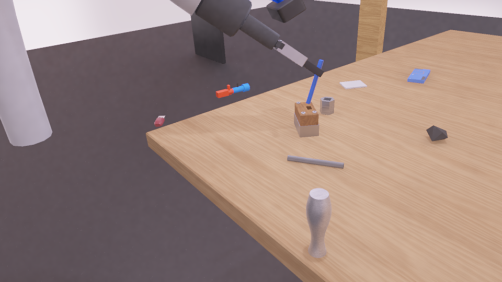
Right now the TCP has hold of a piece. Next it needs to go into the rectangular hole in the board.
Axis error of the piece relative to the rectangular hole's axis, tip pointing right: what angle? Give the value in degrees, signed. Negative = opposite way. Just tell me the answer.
-16
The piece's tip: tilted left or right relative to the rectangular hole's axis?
Left
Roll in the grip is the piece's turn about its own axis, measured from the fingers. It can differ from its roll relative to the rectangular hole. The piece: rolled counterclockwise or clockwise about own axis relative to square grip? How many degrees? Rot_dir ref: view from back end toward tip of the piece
Hard to tell from this view: probably between 45° clockwise and 16° counterclockwise. A closer look or another angle would help.
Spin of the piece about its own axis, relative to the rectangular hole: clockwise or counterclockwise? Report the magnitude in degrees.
Can't tell exactly from this view: probably between 32° clockwise and 29° counterclockwise. A closer look or another angle would help.
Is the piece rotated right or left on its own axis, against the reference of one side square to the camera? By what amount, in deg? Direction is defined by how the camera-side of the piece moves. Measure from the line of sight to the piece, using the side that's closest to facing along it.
Can't tell exactly from this view: probably between 43° left and 19° right. A closer look or another angle would help.
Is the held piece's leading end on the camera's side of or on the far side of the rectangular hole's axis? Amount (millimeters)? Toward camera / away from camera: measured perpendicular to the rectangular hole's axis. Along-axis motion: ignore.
Can't tell exactly from this view: probably between 5.0 mm to the camera's side and 13.0 mm to the far side. A closer look or another angle would help.
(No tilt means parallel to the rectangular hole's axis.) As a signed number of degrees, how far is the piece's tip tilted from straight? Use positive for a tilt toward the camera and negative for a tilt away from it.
+13°
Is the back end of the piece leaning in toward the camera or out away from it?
away
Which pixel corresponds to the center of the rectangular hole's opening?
x=309, y=107
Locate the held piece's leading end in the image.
x=308, y=103
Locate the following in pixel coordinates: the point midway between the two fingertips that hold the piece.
x=320, y=73
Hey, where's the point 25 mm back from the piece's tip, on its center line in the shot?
x=312, y=88
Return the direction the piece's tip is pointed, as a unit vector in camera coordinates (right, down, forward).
[-0.25, 0.92, 0.30]
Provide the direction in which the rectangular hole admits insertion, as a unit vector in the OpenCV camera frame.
[0.06, 0.88, 0.46]
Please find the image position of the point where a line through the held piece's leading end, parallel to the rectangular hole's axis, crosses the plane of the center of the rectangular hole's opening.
x=308, y=106
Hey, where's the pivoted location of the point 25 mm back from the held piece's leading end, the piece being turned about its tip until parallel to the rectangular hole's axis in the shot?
x=308, y=88
